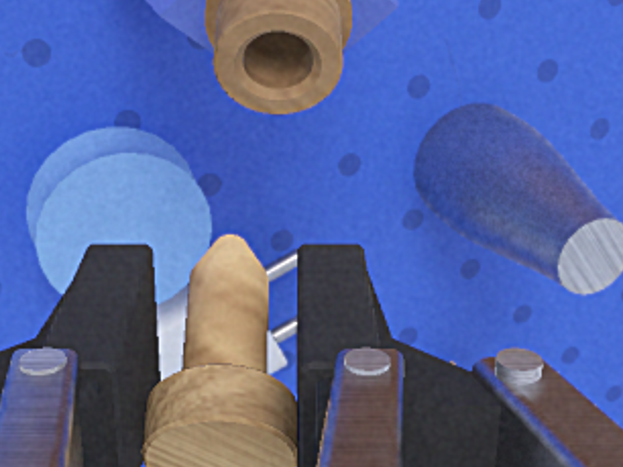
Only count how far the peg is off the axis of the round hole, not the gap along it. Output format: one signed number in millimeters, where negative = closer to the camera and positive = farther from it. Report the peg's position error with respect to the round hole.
7
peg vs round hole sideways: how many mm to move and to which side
6 mm, right
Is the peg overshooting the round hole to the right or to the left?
left
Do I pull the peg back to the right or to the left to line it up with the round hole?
right
